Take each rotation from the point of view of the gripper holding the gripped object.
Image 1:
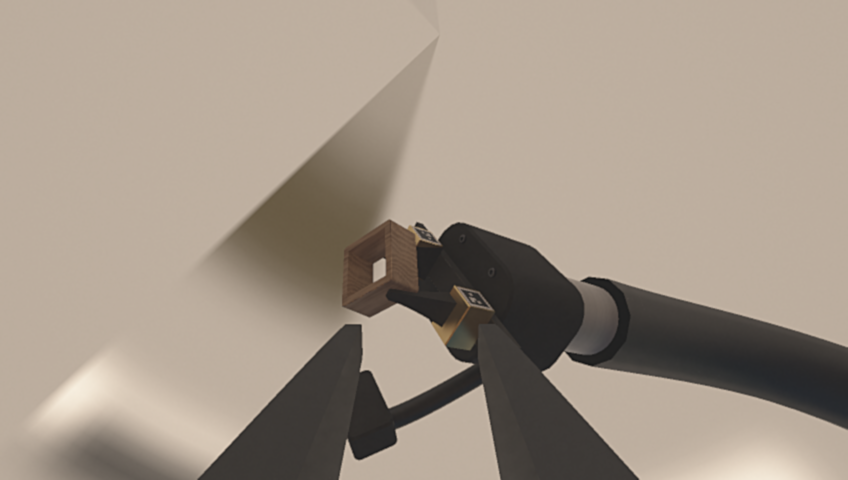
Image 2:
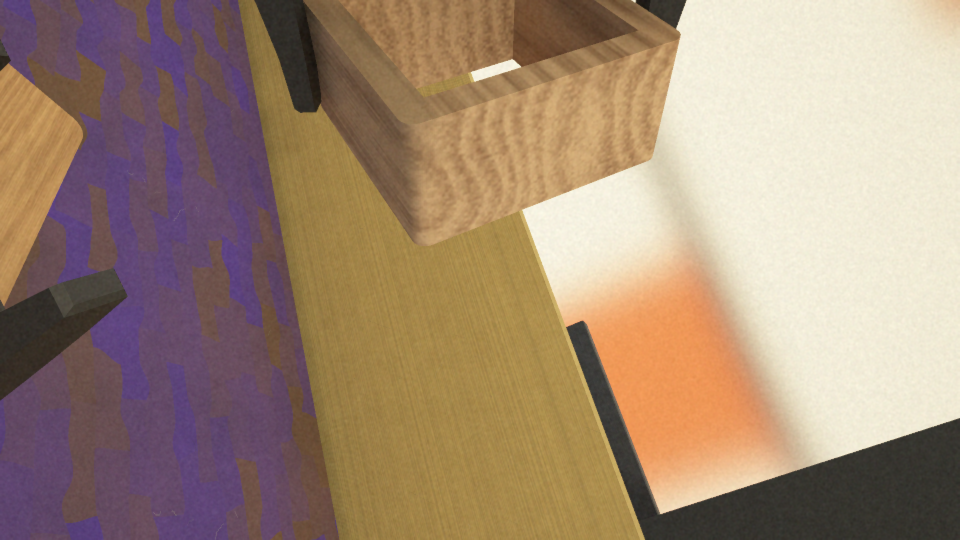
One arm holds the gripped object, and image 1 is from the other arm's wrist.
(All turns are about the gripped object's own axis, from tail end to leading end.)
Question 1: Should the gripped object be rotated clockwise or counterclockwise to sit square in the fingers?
clockwise
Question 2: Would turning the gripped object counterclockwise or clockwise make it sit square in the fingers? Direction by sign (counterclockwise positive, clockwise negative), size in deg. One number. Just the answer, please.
-28
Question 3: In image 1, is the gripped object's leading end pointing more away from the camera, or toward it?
toward
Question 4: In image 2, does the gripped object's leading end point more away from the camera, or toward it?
away
